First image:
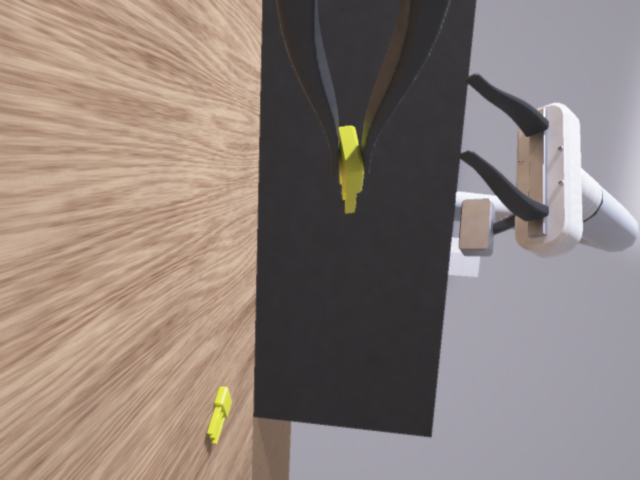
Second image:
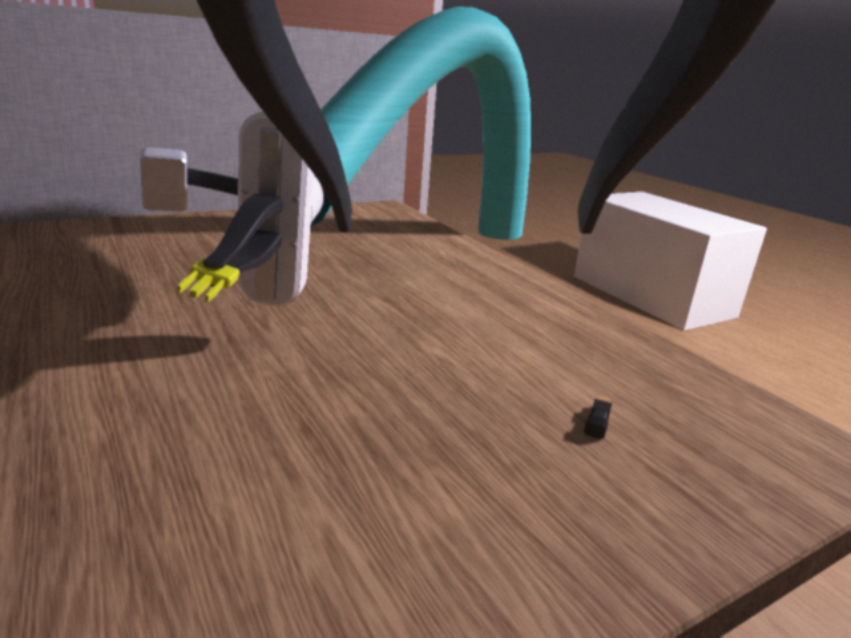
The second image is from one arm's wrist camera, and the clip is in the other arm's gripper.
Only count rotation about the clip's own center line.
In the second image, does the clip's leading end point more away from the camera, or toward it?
toward
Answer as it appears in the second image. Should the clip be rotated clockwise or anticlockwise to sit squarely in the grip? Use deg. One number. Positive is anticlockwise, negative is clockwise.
9
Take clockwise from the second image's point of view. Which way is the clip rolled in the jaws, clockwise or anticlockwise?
clockwise
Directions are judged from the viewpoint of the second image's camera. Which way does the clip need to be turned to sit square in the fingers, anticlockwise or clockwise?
anticlockwise
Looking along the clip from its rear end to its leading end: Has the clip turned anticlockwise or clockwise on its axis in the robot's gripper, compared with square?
anticlockwise
